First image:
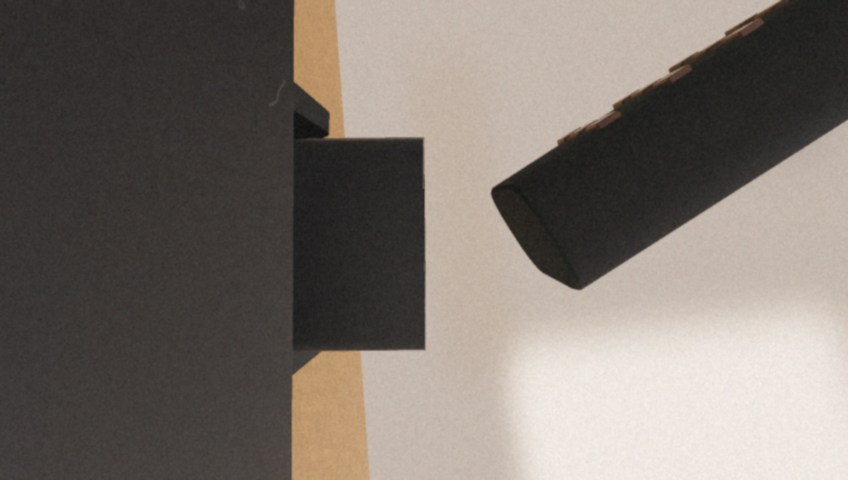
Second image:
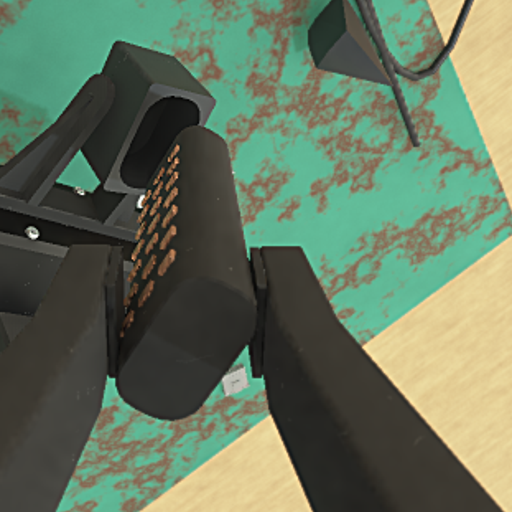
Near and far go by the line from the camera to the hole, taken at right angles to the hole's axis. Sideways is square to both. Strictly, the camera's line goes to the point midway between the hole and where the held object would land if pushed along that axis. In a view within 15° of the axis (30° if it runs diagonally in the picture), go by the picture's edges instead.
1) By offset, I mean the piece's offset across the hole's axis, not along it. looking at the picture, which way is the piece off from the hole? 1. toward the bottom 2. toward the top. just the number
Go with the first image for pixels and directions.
1
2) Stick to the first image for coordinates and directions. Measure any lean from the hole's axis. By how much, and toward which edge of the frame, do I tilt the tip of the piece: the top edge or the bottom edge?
32° toward the top edge
